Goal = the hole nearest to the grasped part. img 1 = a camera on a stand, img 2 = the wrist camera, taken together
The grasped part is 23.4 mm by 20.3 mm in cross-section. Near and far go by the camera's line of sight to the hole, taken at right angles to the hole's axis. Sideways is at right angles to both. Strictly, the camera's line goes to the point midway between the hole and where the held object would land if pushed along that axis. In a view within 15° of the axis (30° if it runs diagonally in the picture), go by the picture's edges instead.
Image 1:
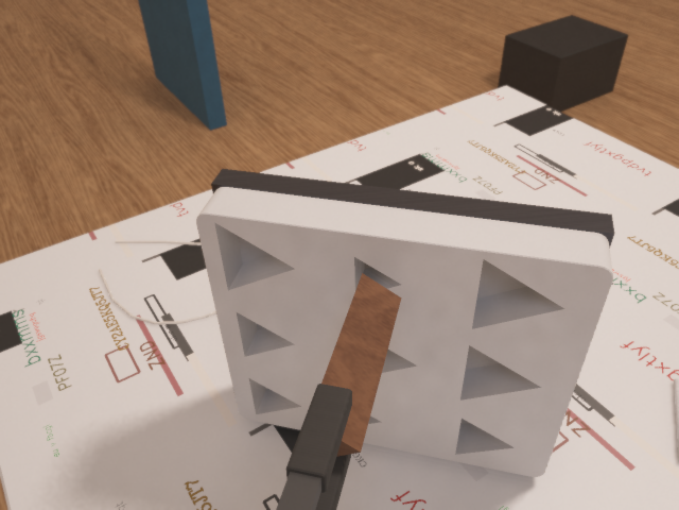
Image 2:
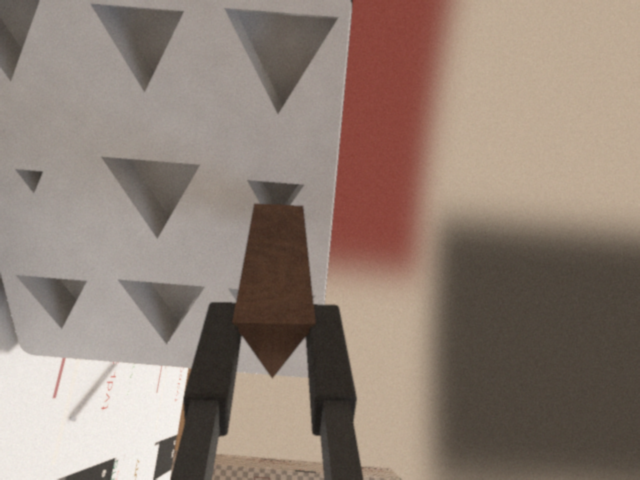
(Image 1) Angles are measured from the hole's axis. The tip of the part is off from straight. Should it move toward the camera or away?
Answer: toward
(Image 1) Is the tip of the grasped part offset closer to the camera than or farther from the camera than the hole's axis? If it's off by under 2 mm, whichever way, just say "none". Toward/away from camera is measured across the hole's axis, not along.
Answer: closer
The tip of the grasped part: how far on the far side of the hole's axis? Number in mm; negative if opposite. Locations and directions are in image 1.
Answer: -4
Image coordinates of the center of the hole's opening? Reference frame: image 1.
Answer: [370, 280]
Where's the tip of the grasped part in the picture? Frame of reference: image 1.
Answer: [374, 293]
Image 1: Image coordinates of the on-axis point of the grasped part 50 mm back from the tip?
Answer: [352, 362]
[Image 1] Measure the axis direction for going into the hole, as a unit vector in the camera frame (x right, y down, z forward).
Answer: [0.24, -0.63, 0.74]
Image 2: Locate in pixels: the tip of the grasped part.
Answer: [278, 217]
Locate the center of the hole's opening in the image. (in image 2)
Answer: [275, 198]
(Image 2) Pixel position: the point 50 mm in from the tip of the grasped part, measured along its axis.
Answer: [276, 267]
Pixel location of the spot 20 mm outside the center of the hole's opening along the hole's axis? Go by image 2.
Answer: [269, 212]
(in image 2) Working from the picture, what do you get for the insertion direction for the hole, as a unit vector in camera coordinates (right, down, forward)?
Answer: [0.03, -0.42, 0.91]
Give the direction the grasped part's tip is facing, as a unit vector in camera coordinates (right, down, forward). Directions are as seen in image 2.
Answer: [-0.07, -0.43, 0.90]
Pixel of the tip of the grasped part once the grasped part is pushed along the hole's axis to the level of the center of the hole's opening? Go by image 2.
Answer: [281, 208]
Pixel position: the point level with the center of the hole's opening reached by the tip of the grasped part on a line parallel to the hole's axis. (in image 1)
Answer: [379, 276]
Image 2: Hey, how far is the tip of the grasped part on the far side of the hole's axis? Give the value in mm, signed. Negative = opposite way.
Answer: 4
